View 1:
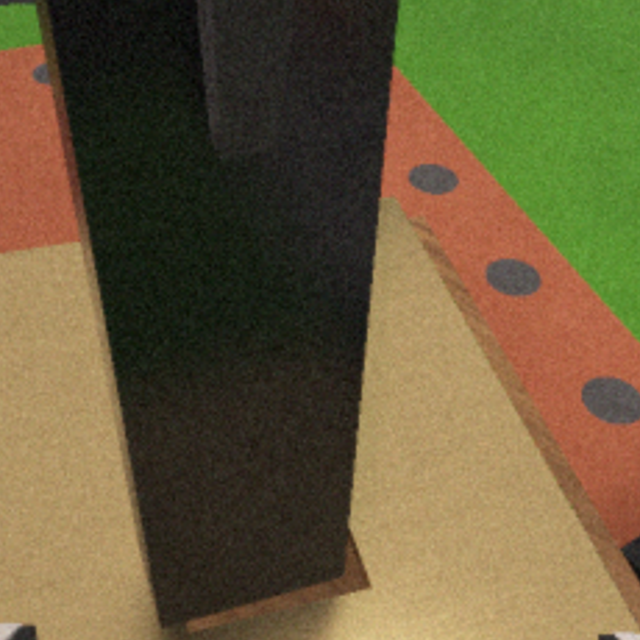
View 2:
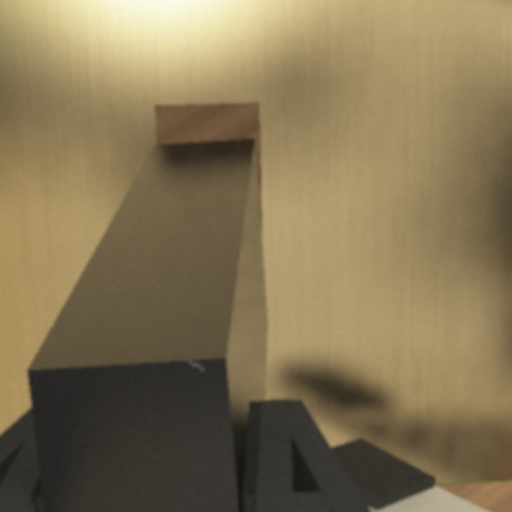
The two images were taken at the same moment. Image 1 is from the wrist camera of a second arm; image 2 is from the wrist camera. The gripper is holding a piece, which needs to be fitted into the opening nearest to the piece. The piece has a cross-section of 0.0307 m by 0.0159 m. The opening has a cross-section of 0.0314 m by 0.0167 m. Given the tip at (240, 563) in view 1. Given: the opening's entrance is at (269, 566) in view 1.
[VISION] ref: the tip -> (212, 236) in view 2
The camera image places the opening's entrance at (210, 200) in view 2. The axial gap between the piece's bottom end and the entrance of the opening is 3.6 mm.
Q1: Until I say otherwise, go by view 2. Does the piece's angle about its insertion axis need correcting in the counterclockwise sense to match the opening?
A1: No.
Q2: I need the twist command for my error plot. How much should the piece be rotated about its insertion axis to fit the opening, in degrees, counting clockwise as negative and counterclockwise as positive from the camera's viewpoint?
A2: -3°
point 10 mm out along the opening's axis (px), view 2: (212, 214)
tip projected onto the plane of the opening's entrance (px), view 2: (211, 230)
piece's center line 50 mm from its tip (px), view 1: (228, 332)
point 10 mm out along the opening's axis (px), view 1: (270, 535)
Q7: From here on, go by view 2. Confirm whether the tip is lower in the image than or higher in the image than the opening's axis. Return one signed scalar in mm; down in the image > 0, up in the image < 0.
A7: 5.1
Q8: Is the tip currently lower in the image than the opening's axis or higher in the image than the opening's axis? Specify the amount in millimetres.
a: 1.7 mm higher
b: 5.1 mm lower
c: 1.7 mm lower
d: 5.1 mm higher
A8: b
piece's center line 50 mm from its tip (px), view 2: (191, 331)
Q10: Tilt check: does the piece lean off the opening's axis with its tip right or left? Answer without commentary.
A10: right
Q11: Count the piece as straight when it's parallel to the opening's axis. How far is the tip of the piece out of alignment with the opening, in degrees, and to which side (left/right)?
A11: 5 degrees, right
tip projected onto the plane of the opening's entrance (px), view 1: (240, 573)
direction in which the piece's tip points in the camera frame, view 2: [0.00, -0.27, 0.96]
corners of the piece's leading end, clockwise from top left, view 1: (139, 549), (311, 504), (344, 576), (160, 629)
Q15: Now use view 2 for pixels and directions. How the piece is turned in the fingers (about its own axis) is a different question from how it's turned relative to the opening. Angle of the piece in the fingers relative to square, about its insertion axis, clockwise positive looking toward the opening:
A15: -3°
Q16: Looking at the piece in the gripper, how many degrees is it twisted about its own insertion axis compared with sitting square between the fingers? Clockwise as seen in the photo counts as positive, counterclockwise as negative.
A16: -3°
